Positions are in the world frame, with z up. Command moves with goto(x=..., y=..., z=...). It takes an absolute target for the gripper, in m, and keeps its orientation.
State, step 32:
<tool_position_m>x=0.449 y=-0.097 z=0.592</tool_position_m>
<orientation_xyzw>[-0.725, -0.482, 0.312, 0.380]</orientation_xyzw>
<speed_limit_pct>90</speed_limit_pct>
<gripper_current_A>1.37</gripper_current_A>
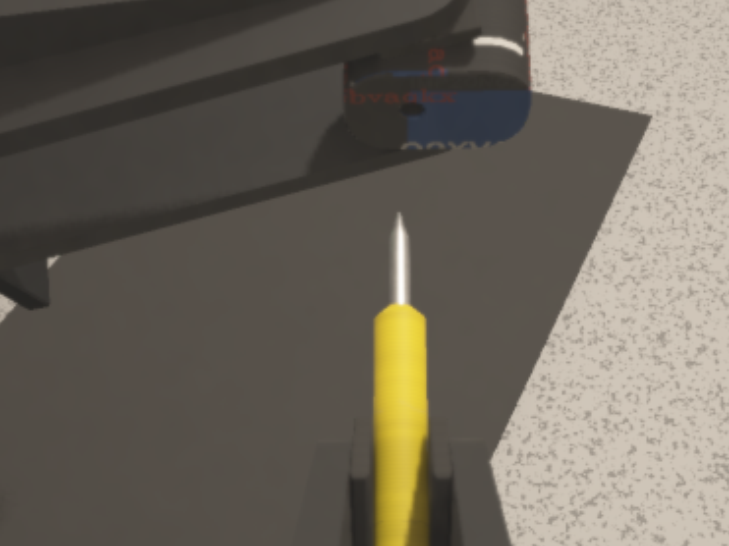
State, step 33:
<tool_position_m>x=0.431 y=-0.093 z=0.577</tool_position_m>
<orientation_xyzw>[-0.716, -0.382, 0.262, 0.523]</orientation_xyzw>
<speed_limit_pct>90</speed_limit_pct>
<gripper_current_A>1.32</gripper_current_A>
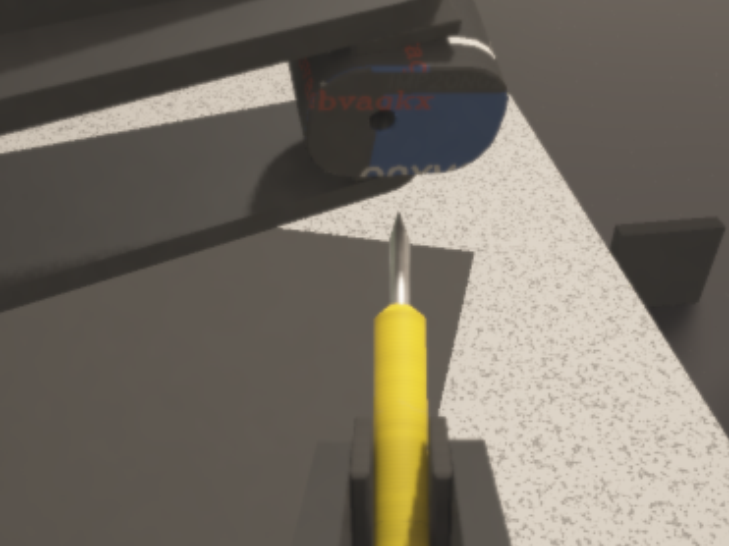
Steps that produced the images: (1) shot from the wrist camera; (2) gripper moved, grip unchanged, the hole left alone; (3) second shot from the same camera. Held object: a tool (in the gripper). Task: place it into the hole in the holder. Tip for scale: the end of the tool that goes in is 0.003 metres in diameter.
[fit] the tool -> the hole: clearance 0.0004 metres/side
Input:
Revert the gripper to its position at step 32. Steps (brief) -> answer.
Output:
Now at x=0.431 y=-0.093 z=0.577
Move by x=0.018 y=-0.004 z=0.015
x: 0.431 + 0.018 = 0.449
y: -0.093 - 0.004 = -0.097
z: 0.577 + 0.015 = 0.592
Answer: goto(x=0.449, y=-0.097, z=0.592)
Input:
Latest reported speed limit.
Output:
90%
